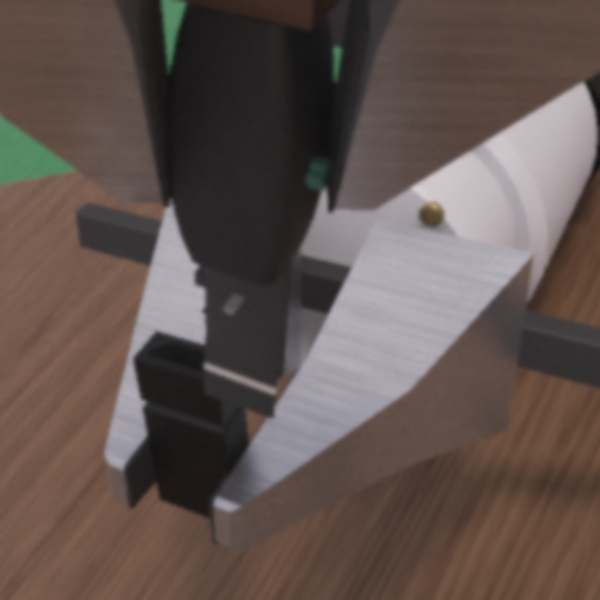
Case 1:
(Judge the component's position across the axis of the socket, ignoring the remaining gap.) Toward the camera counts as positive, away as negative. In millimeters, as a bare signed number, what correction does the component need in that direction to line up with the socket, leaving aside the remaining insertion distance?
-12
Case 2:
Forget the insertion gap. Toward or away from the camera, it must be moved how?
Away from the camera
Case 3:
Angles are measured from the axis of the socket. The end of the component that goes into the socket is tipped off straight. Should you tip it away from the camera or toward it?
toward
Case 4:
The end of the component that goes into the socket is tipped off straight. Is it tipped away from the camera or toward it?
away
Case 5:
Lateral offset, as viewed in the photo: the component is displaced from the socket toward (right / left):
Right
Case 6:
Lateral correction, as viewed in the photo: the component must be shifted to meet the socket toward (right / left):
Left
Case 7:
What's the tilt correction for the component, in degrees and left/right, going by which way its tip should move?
5° right
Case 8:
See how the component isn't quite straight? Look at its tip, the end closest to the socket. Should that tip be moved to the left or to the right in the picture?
Right
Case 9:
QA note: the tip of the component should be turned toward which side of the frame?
Right
